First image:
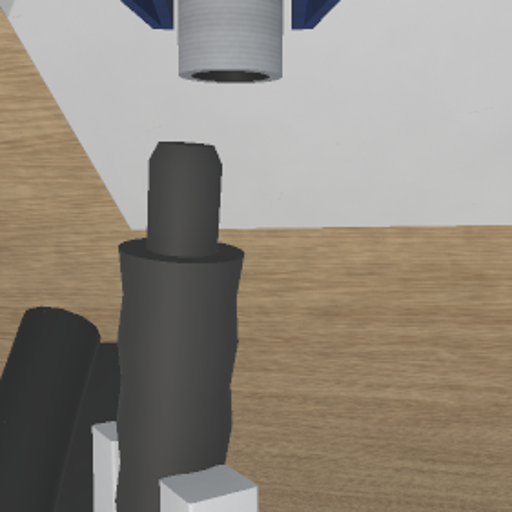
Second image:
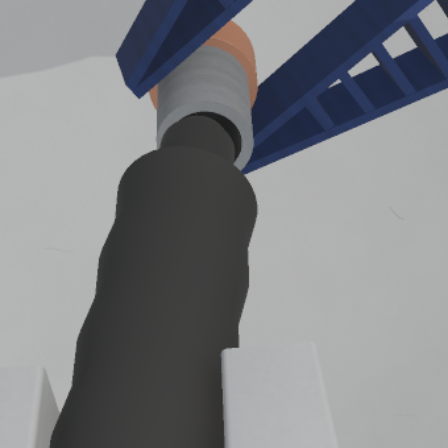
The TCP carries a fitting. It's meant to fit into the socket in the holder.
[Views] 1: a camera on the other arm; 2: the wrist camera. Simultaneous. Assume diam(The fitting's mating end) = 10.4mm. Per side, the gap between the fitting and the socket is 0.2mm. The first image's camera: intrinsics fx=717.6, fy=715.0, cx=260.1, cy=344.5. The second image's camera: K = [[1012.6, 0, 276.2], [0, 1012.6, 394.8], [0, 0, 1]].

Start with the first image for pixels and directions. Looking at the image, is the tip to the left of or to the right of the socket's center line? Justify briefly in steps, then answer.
Tip at [186, 143], socket at [230, 76]
Gap along the axis ≈ 9.5 mm
Pushed straight in, it lands at [185, 72]
Its miss has a component of 44.9 px to the left
Scale that way ≈ 7.17 px/mm
Offset = 44.9 / 7.17 = 6.3 mm
Answer: Left
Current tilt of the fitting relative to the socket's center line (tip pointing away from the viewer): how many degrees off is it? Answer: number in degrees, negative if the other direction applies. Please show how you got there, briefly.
If it were straight, the fitting would be seen about 87° from end-on
It's seen about 94° from end-on
Its rear end leans 94 - 87 = 7° away from the viewer, so its tip points toward the viewer
Answer: -7
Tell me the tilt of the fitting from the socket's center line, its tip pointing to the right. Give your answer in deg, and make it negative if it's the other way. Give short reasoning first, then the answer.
Tip at [186, 143]
50 mm back along its center line: [173, 460]
If it were straight, that would be at [191, 475]
The difference has a component of 19.2 px to the left
At about 6.32 px/mm, that's 19.2 / 6.32 = 3.0 mm
Its rear end leans asin(3.0 / 50) = 3° that way, so its tip points to the right
Answer: 3
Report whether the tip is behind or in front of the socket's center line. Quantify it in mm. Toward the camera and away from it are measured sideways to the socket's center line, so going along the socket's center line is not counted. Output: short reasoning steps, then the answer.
The first image: tip at [186, 143], socket at [230, 76]
The second image: tip at [199, 139], socket at [205, 143]
Let g be the gap along the axis, d the offset away from the first image's camera, and s the offset to the right in the first image
s ≈ -6.3 mm
In the first image it looks 9.0 mm out along the axis: 0.99 g + 0.13 d = 9.0
In the second image it looks -0.7 mm across the axis (right is positive): -0.84 d + 0.55 s = -0.7
Solving: g = 9.5 mm, d = -3.3 mm
Answer: In front, 3.3 mm
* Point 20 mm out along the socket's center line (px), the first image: [230, 218]
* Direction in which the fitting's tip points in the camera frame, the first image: [0.08, -0.94, -0.32]
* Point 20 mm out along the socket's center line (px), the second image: [207, 226]
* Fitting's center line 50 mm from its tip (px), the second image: [149, 406]
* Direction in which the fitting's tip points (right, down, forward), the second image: [0.06, -0.74, 0.67]
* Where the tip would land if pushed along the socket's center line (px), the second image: [198, 103]
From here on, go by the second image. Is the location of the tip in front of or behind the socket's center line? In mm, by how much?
In front, 7.0 mm
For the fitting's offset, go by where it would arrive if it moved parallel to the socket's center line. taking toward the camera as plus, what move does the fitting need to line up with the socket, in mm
-7.0 mm
